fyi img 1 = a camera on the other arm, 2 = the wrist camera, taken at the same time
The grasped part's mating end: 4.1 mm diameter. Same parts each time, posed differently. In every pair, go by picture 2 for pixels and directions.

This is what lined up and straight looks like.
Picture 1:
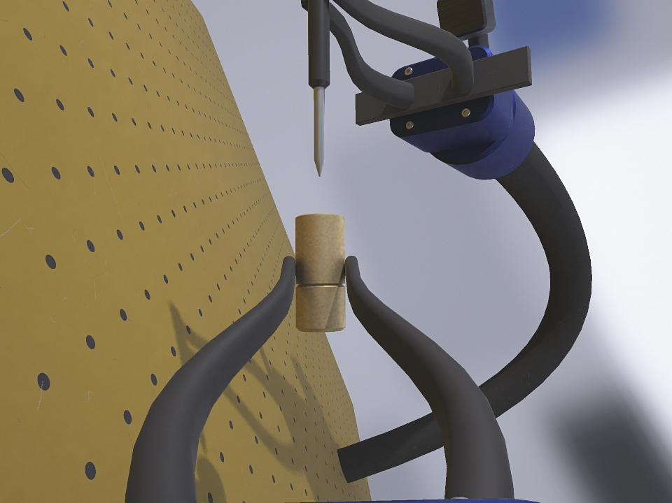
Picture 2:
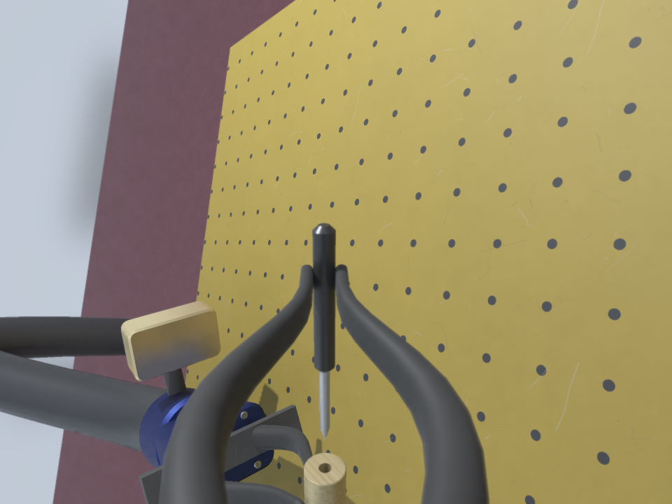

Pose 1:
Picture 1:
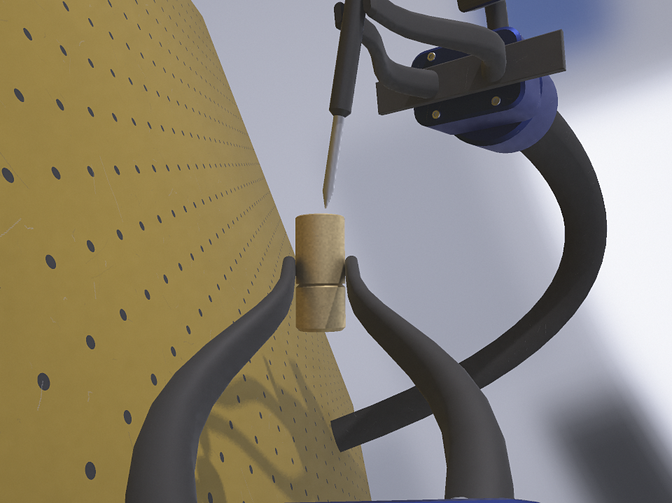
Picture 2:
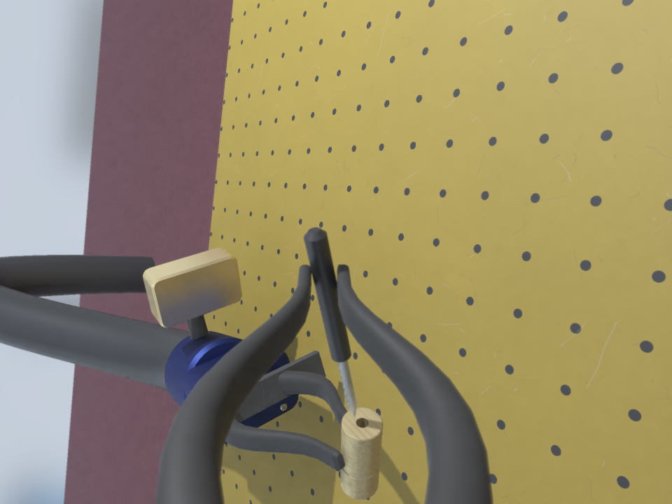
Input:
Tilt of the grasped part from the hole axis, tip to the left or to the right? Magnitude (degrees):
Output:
right, 10 degrees
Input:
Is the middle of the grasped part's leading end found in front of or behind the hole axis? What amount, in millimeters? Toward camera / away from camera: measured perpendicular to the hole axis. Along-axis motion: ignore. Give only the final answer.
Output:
behind, 0.8 mm
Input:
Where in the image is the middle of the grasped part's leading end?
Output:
(354, 416)
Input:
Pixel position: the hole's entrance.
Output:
(362, 422)
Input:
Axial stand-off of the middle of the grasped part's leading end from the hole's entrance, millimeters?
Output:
2.7 mm

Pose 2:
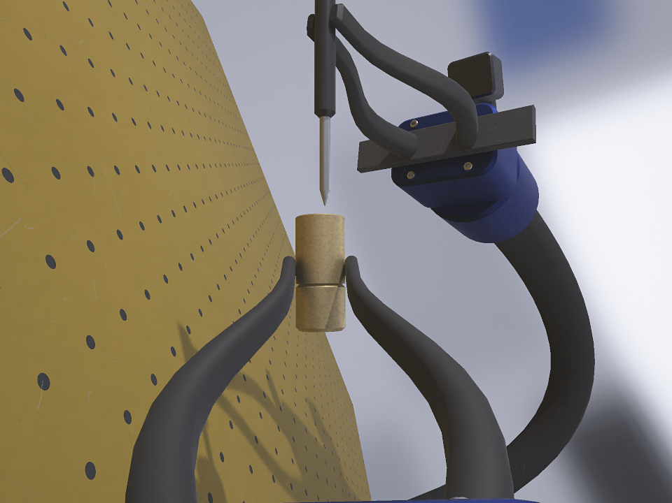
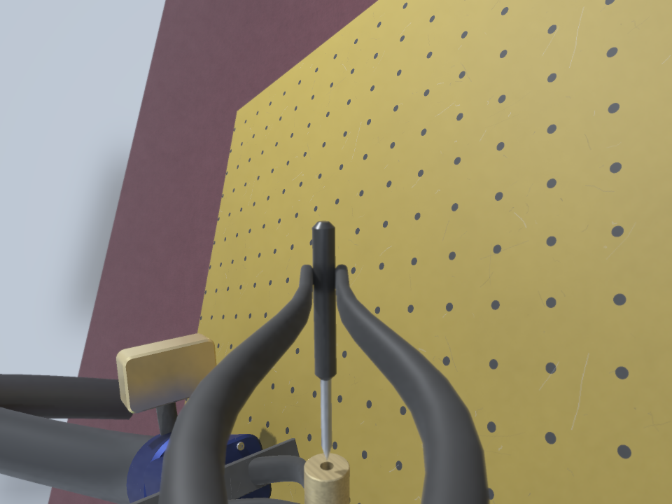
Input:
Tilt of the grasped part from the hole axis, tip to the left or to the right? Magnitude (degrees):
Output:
right, 1 degree
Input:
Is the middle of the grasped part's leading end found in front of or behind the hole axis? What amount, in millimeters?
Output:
in front, 3.2 mm
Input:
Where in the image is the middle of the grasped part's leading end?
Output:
(326, 459)
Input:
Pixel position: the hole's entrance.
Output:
(326, 466)
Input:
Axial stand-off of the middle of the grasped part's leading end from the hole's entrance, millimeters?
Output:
4.8 mm

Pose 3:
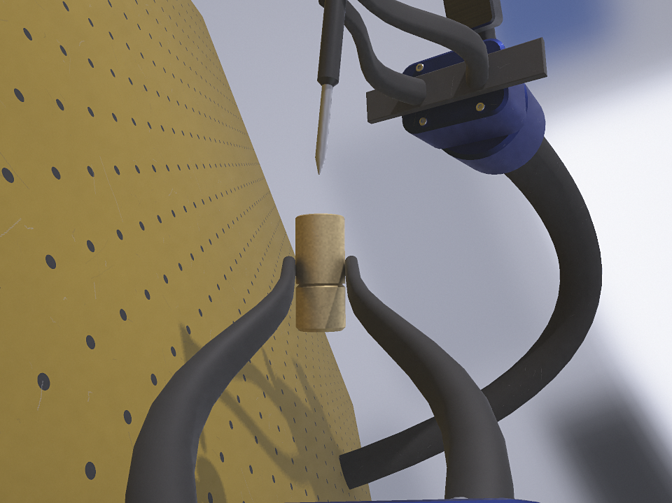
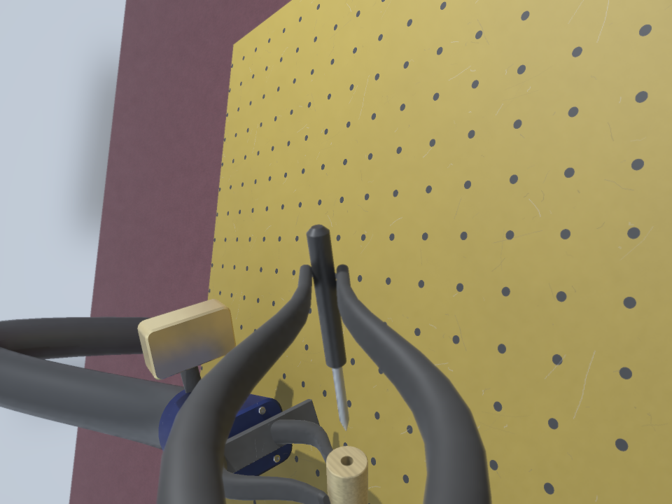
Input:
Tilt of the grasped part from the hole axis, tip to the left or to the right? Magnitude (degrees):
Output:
right, 5 degrees
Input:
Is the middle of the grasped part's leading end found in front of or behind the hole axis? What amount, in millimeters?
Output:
behind, 0.6 mm
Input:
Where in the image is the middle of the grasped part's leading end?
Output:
(346, 430)
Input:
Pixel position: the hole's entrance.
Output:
(347, 460)
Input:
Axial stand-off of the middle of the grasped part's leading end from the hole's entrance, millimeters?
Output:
15.8 mm

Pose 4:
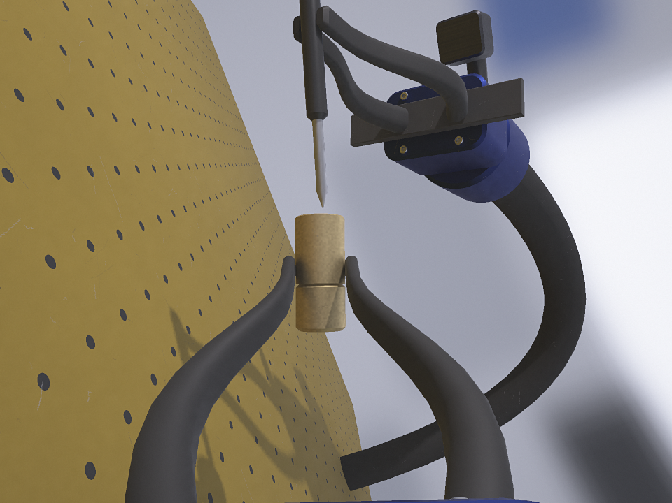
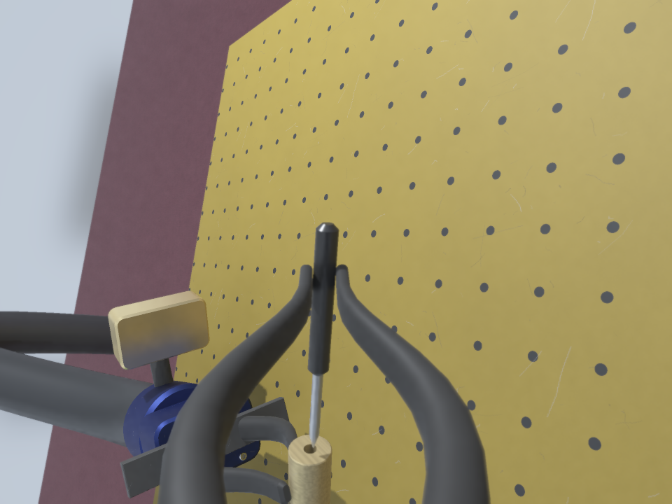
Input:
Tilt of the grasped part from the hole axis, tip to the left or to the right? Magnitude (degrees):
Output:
left, 2 degrees
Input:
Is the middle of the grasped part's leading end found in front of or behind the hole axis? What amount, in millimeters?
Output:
in front, 3.7 mm
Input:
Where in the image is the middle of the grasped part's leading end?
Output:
(313, 447)
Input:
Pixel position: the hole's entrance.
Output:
(310, 448)
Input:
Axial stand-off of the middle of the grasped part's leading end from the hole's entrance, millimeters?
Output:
4.2 mm

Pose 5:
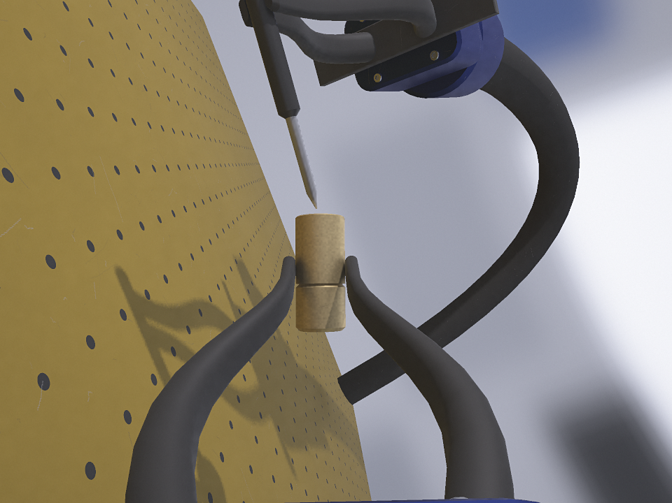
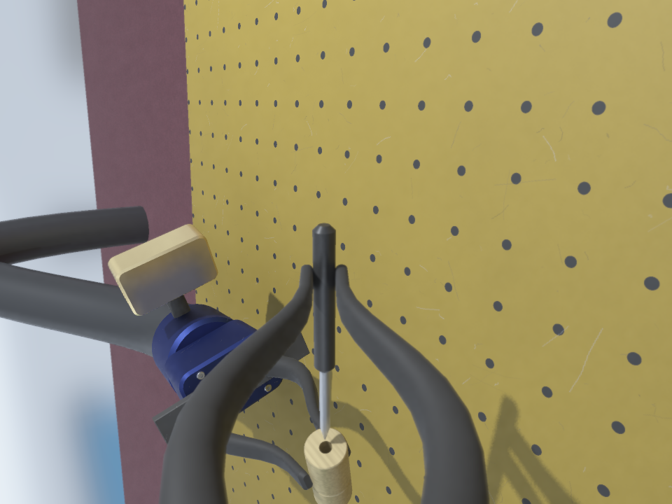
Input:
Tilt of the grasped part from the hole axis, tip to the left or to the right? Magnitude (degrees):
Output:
left, 7 degrees
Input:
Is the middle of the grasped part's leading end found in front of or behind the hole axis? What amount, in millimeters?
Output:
behind, 2.0 mm
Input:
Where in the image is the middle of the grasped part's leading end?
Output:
(324, 439)
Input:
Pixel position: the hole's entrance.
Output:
(325, 447)
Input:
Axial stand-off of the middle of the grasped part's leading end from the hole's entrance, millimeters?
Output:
2.9 mm
